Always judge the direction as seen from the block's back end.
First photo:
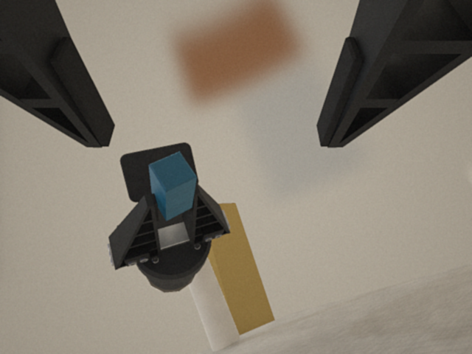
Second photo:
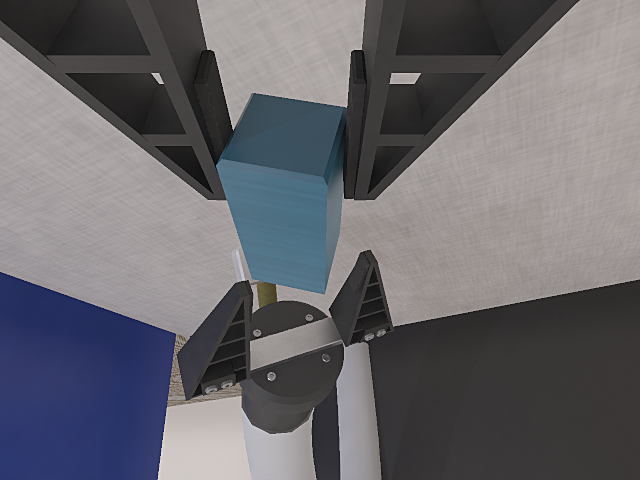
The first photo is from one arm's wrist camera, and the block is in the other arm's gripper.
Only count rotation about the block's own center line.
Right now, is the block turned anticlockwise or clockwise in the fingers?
Clockwise
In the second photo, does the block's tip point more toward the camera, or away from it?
Away
